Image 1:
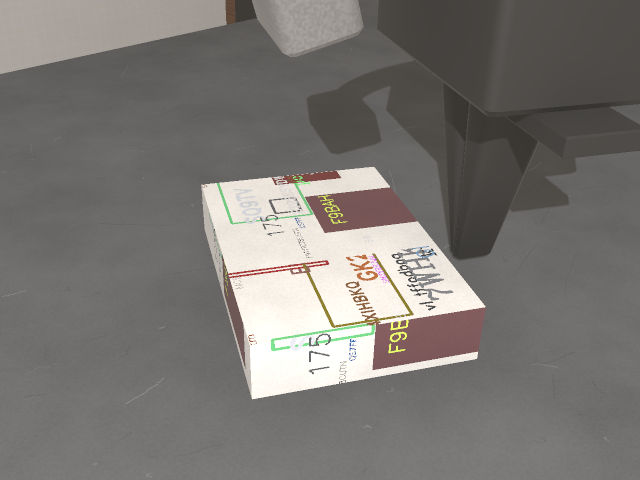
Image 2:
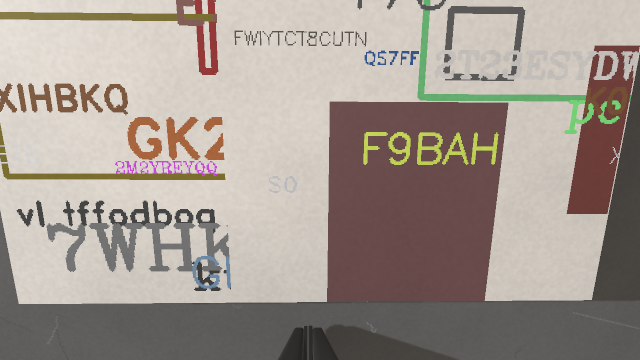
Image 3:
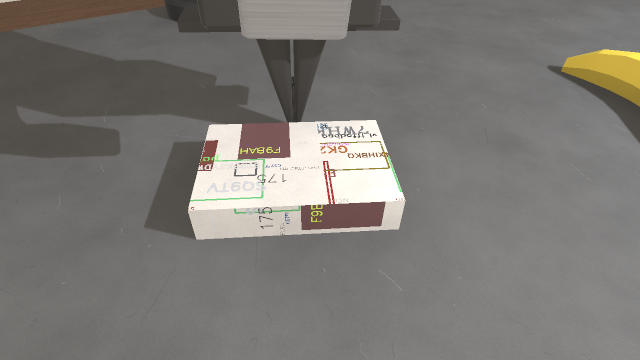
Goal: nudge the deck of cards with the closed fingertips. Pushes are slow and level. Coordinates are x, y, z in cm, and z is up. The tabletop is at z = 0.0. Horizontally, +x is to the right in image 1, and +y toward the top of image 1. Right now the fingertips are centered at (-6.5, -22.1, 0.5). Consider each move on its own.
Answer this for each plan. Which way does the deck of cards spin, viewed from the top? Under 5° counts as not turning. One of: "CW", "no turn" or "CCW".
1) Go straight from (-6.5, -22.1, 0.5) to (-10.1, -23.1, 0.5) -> no turn
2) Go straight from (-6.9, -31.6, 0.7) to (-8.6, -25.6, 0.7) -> CCW
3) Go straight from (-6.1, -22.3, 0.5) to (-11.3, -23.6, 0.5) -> no turn
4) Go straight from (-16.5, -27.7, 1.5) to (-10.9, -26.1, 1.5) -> CCW
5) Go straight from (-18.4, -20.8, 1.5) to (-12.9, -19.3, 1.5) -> CW
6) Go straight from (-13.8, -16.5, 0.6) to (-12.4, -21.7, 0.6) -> no turn
